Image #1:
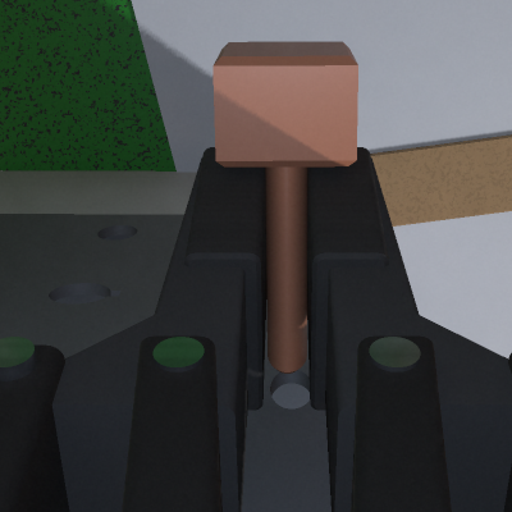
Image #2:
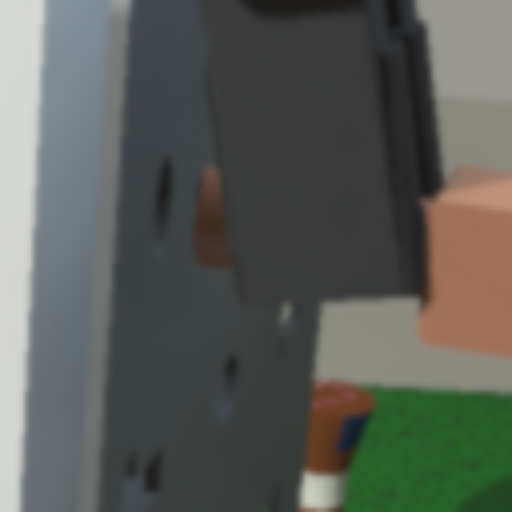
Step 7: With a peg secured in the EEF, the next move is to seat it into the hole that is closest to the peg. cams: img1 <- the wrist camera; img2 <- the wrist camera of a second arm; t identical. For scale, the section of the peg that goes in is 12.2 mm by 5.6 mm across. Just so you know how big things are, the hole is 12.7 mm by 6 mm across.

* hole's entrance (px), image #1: (291, 388)
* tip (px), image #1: (287, 356)
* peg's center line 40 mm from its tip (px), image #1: (285, 67)
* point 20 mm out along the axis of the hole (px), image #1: (292, 253)
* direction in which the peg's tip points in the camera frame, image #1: [0.01, 0.95, 0.33]
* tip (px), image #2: (200, 216)
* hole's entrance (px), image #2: (162, 206)
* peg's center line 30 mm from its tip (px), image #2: (443, 252)
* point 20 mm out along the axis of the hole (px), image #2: (321, 233)
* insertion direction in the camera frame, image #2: [-0.96, -0.17, 0.20]
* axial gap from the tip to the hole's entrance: 4.7 mm
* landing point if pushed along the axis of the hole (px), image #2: (164, 209)
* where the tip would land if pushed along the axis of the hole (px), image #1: (287, 386)
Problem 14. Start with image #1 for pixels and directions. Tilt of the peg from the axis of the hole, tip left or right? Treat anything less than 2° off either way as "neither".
neither
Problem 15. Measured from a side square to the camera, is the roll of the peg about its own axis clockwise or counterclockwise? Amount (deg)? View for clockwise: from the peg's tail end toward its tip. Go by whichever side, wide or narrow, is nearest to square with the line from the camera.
0°
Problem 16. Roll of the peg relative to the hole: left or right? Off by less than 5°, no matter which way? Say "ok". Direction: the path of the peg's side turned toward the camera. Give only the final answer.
ok
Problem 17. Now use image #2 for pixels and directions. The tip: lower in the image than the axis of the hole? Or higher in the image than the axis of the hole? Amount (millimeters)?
lower, 0.3 mm
